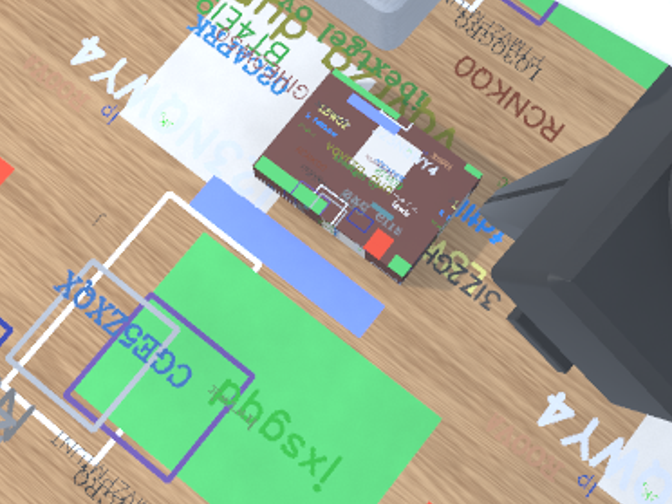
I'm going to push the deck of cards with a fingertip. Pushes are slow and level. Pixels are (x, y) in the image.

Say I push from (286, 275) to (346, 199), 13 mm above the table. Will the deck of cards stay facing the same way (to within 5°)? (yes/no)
yes

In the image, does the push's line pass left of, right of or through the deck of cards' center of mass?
Through it

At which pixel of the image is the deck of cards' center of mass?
(366, 175)
